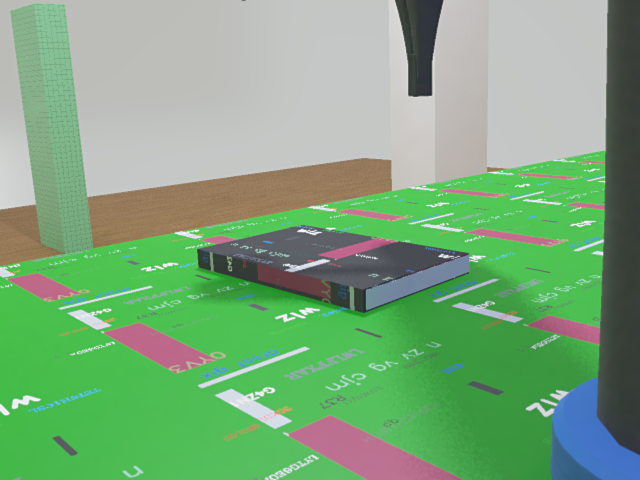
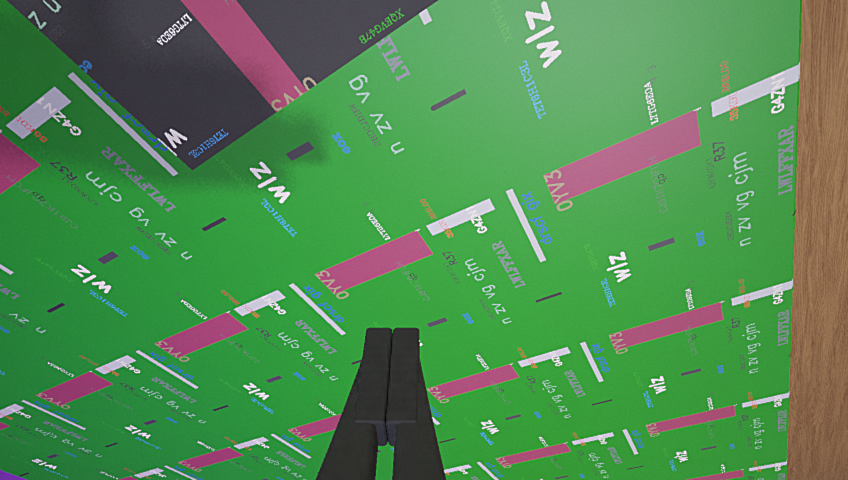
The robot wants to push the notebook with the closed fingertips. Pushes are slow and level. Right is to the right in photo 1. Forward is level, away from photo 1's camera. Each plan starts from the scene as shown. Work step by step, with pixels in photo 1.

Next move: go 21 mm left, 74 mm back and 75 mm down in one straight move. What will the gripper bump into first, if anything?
Path of the gripper's tip: (420, 96) to (405, 216)
Height above the table: 108 mm to 32 mm
Nothing is in the way.
Answer: Nothing

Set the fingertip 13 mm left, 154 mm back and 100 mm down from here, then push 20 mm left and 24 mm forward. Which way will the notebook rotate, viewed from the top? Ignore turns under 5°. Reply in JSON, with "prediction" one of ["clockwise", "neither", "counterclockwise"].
Center of mass: (327, 260)
Path: (437, 285) to (396, 275)
The line of the push goes through the center of mass.
That leaves almost no lever to turn it.
Answer: {"prediction": "neither"}
